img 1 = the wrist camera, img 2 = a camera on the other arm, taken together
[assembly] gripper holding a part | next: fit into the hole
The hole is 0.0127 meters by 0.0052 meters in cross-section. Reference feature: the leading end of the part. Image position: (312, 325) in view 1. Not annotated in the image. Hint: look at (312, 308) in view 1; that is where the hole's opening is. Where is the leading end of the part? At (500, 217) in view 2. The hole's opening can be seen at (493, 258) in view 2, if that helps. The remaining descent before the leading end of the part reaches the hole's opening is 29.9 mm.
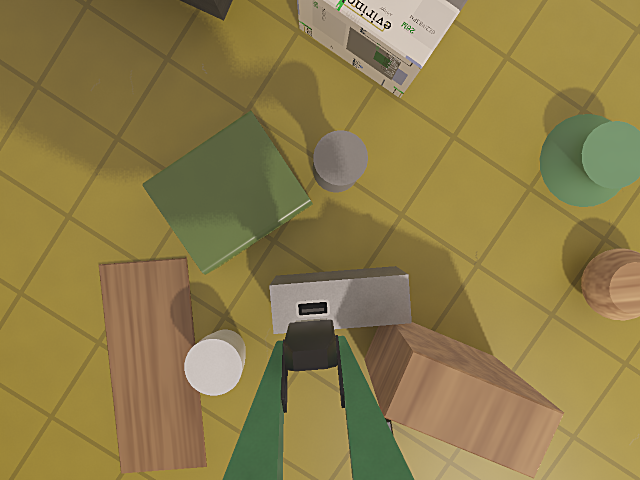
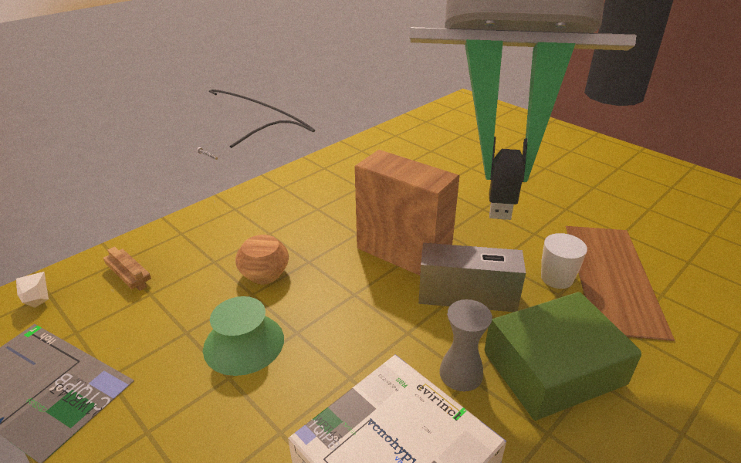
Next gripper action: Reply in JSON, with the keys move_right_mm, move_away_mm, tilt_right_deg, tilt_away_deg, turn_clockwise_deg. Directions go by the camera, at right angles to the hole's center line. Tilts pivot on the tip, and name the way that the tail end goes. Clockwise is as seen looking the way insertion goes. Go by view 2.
{"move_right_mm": 0.0, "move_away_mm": 0.0, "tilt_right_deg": 0, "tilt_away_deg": 0, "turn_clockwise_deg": 0}
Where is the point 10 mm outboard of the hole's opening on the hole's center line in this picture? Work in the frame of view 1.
(312, 313)
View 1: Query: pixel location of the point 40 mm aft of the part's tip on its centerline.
(310, 358)
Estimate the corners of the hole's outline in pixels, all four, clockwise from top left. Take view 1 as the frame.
(297, 303), (326, 301), (327, 313), (298, 315)
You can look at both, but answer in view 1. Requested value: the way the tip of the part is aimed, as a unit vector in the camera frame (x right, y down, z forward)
[0.00, -0.06, 1.00]
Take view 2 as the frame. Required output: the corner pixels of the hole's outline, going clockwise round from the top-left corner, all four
(482, 254), (503, 256), (504, 261), (482, 259)
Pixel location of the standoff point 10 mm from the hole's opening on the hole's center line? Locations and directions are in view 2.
(495, 244)
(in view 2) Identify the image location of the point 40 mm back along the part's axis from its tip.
(510, 154)
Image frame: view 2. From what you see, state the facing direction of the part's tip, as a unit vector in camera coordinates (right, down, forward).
[0.00, 0.81, 0.59]
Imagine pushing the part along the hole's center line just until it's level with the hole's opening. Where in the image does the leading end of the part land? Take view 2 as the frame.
(493, 257)
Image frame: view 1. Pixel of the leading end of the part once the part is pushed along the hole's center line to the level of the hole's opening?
(312, 308)
